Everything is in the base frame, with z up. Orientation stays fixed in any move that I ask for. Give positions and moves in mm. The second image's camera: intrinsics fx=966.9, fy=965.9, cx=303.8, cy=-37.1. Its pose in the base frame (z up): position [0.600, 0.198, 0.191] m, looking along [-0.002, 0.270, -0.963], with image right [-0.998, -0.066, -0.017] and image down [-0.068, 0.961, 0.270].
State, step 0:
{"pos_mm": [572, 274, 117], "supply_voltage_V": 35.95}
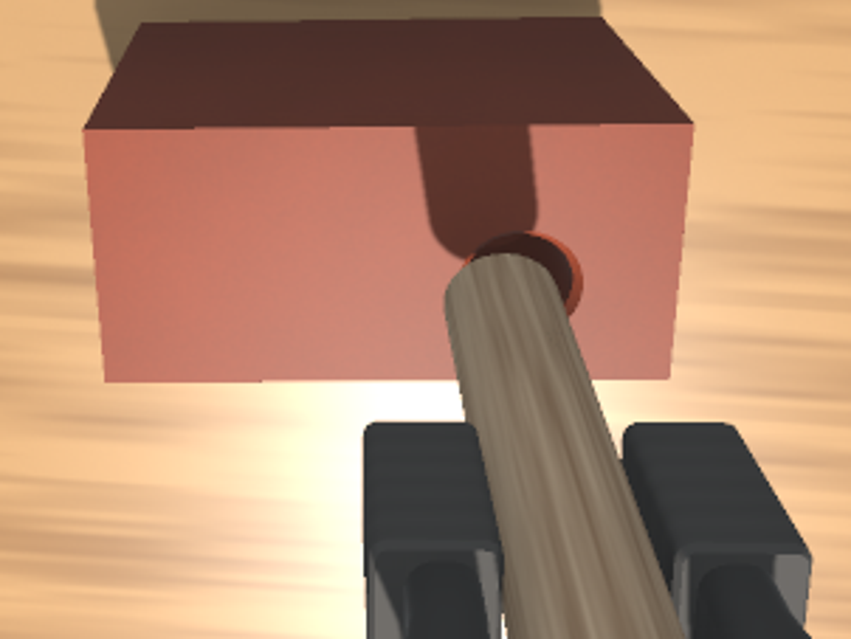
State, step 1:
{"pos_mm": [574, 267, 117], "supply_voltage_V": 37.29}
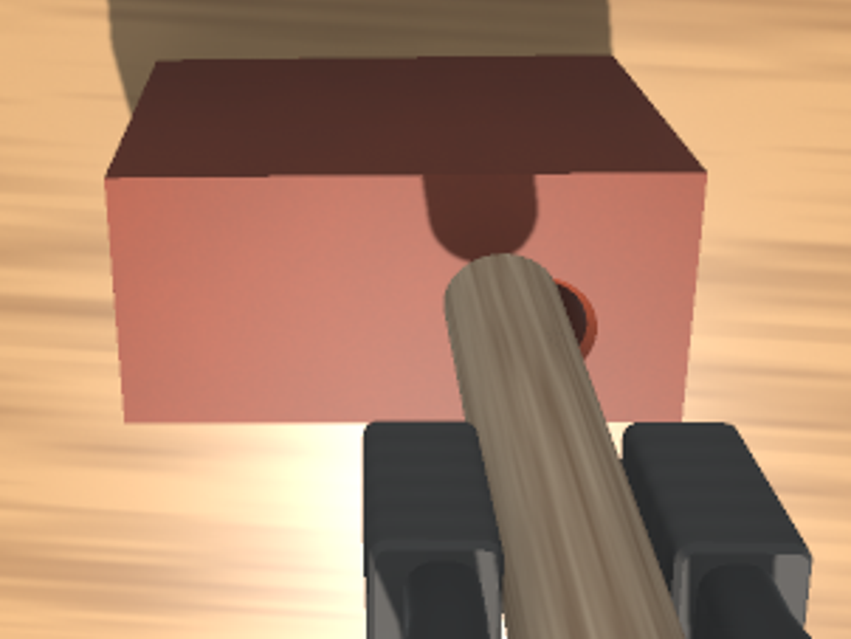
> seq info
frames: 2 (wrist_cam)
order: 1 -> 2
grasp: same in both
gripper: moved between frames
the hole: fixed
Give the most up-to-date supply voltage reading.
37.29 V
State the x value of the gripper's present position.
574
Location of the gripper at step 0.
[572, 274, 117]
